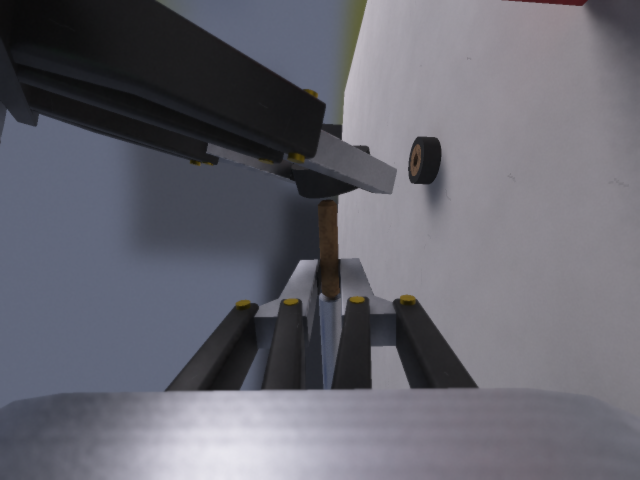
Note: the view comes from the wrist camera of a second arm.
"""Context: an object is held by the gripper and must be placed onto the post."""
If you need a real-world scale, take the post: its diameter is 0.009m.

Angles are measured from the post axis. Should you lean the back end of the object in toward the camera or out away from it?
away
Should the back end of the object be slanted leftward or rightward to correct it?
It should be slanted rightward.
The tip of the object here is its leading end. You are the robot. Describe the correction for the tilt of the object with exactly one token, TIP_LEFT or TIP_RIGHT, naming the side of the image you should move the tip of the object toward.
TIP_LEFT
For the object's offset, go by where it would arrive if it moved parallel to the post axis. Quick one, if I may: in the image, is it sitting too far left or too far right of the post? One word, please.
right
